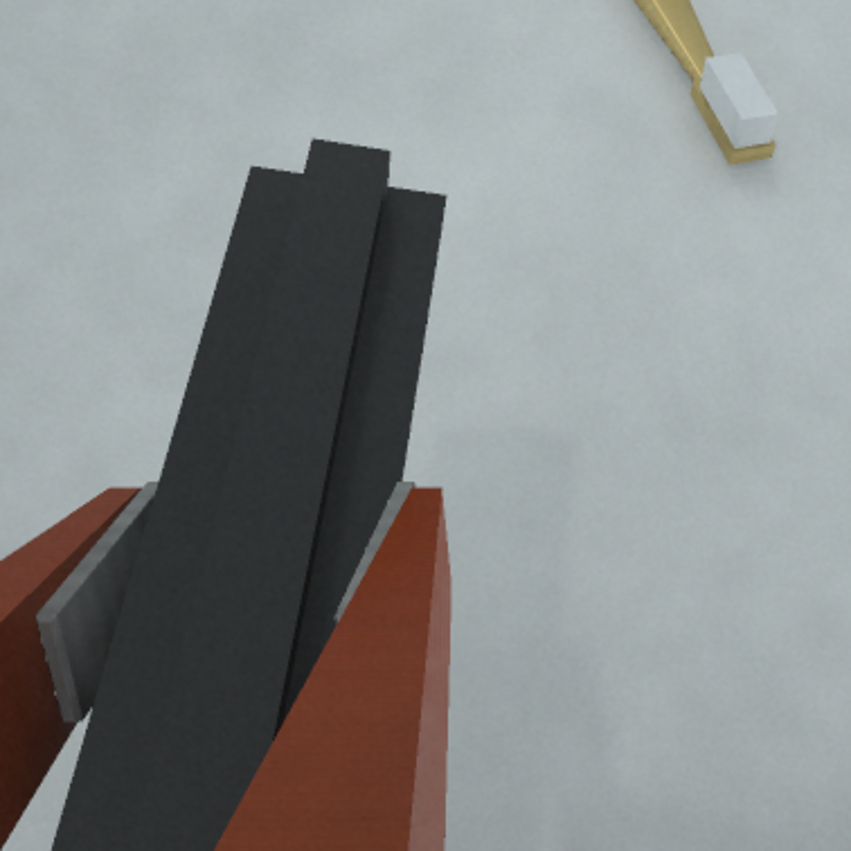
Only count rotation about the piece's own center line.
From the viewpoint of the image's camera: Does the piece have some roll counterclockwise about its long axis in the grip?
no
